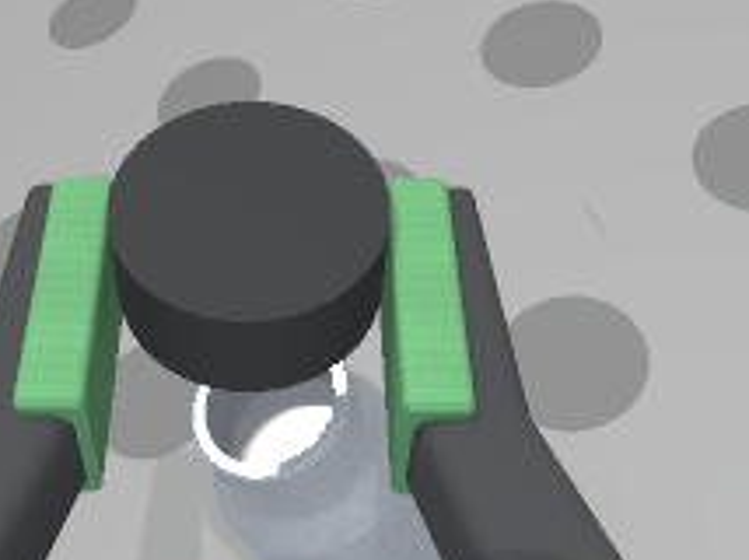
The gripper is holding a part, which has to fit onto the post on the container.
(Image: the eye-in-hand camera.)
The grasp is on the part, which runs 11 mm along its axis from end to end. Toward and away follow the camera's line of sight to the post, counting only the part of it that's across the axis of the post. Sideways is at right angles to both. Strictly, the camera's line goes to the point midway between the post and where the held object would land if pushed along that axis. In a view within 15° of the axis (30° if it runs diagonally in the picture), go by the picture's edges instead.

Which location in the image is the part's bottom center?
[250, 277]

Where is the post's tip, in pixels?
[269, 400]

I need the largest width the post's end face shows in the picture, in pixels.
170

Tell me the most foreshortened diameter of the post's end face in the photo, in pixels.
141

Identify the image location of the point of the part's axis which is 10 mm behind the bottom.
[248, 210]

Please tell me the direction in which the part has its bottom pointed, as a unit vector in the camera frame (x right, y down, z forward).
[0.00, 0.70, 0.71]

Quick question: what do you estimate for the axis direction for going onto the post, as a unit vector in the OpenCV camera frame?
[0.32, 0.66, 0.68]

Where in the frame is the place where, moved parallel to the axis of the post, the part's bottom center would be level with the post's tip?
[320, 393]

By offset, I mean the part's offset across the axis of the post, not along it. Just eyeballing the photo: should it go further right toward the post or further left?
It should go further left.

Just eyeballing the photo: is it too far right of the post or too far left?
It's too far right.

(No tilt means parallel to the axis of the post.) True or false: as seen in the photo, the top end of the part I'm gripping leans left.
False

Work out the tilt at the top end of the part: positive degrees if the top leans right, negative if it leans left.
+17°

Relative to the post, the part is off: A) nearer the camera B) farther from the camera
A

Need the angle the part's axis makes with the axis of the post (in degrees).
18
